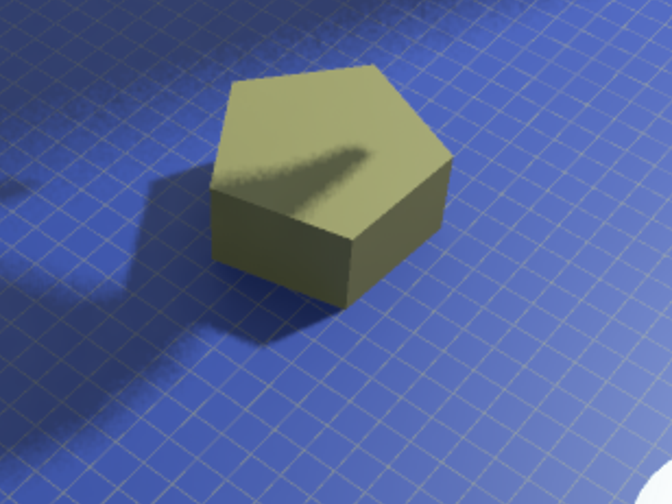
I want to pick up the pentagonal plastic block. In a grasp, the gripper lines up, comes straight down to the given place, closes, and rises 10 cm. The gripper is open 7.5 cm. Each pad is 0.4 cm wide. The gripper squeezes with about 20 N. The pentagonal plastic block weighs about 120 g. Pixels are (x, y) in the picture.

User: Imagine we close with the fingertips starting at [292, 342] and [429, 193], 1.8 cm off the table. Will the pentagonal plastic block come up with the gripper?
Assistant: No
